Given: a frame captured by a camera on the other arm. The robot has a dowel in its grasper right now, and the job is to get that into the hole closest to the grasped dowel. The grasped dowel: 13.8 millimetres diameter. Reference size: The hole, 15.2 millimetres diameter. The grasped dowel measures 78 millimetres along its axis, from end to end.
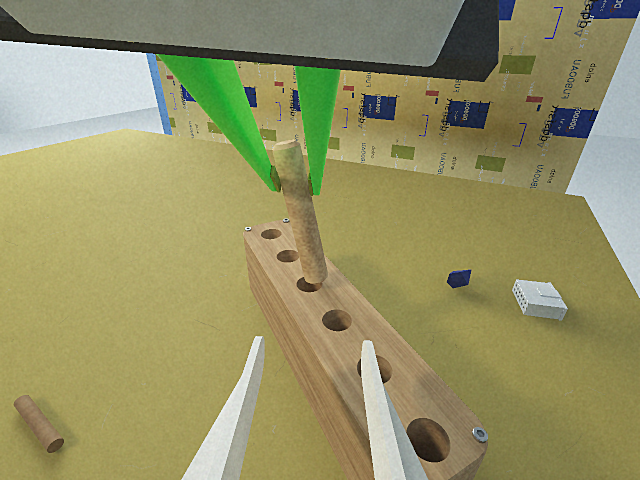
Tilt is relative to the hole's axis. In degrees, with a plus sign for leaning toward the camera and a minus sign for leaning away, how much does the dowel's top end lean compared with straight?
-5°
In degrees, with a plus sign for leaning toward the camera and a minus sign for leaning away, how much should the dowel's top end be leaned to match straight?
+5°
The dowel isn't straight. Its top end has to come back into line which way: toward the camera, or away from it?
toward
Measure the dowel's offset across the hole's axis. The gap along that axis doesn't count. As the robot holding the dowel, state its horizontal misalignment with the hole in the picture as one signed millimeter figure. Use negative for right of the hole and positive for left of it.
-4.5 mm
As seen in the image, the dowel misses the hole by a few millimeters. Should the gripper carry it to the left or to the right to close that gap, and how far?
To the left, 4.5 mm
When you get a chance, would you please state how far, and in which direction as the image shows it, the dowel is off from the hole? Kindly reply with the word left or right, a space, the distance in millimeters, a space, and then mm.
right 4.5 mm
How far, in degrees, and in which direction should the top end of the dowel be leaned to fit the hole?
11° to the right
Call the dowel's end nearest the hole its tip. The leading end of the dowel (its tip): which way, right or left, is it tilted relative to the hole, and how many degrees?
Right, 11°
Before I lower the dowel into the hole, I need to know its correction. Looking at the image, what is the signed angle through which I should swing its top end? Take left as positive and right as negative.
-11°
